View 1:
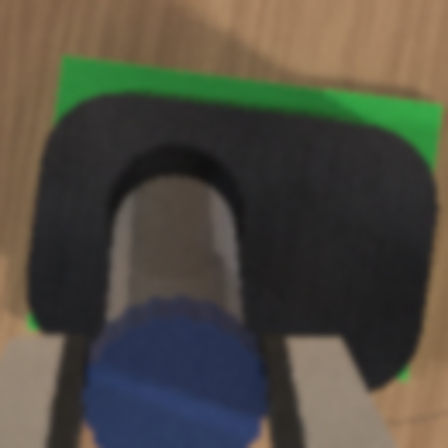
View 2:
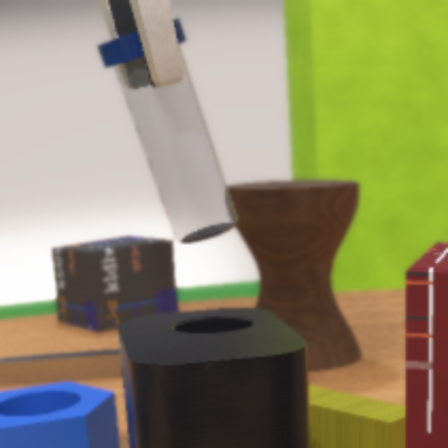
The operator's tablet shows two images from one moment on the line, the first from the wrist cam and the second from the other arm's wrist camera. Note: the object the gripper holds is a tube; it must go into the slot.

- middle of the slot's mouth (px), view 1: [174, 214]
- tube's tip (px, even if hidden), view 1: [174, 230]
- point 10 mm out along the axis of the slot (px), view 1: [171, 220]
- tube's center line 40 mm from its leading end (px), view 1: [175, 378]
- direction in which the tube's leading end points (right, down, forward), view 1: [0.00, -0.26, 0.97]
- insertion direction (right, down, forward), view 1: [0.04, 0.02, 1.00]
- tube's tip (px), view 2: [207, 233]
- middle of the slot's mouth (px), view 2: [213, 324]
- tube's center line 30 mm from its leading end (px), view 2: [162, 100]
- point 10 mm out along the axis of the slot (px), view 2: [210, 279]
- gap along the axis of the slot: 20.1 mm
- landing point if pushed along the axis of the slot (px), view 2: [213, 325]
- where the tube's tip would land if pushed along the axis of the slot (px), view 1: [180, 216]
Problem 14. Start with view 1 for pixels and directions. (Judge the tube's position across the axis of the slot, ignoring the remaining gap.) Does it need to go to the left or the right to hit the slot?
left
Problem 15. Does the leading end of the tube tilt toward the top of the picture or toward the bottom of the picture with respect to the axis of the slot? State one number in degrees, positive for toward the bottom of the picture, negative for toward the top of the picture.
-16
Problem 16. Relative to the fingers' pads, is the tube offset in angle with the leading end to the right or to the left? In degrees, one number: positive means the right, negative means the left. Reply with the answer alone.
0
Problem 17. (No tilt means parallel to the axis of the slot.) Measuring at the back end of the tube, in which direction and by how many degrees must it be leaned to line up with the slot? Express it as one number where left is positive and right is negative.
+2°
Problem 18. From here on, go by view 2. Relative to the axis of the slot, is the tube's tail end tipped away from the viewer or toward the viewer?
toward
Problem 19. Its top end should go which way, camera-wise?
Away from the camera.
